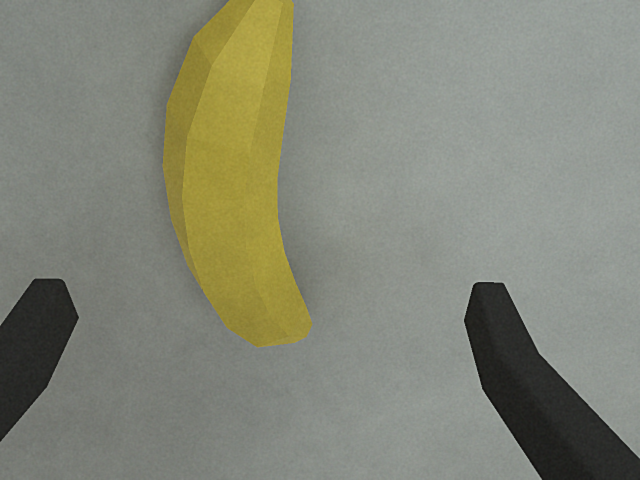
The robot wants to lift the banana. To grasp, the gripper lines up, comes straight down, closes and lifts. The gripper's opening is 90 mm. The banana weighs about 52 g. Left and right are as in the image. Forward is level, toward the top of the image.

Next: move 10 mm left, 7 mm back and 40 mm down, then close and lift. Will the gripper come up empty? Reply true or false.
false

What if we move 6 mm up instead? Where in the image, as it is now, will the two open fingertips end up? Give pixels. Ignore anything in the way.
(62, 320) and (474, 323)

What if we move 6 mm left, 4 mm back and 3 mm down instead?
(56, 303) and (438, 306)

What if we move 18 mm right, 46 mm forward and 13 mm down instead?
(120, 82) and (589, 86)

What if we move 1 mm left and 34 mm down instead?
(112, 211) and (441, 214)
